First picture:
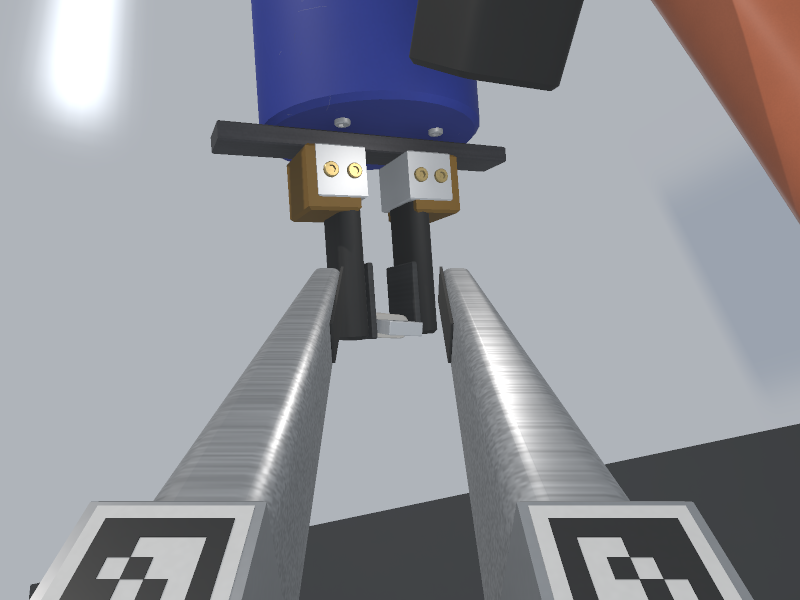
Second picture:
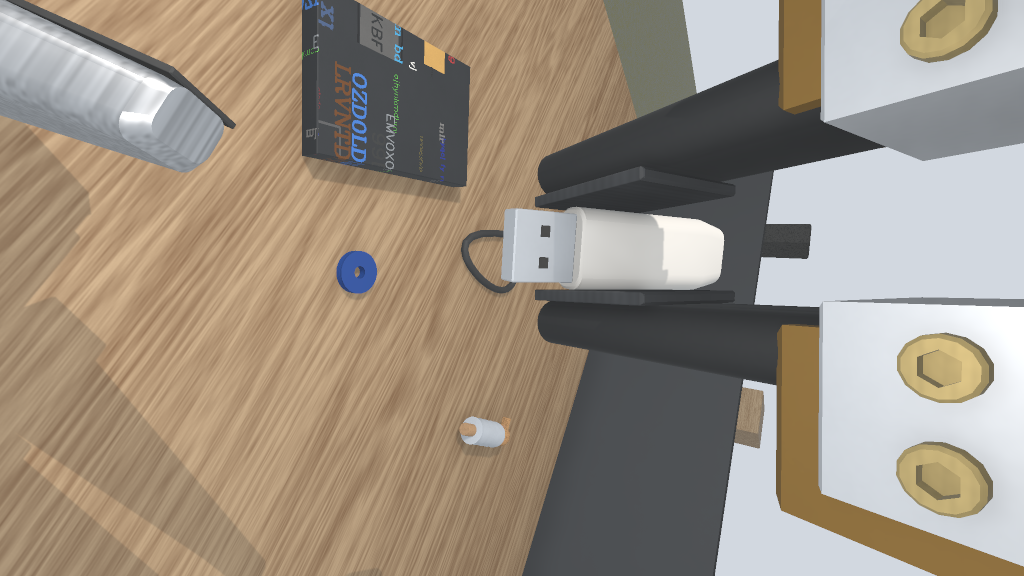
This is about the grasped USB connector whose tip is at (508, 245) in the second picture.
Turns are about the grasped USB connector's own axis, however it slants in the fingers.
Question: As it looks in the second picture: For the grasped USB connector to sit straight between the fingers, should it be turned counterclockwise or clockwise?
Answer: Counterclockwise
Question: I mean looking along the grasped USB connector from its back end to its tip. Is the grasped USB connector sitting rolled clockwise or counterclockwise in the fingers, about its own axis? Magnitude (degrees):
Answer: Counterclockwise, 6°
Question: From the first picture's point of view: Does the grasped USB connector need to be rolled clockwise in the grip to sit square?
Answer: No
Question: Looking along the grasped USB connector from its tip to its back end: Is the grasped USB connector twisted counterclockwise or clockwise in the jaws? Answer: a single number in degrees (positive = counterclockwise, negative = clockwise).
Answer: -6
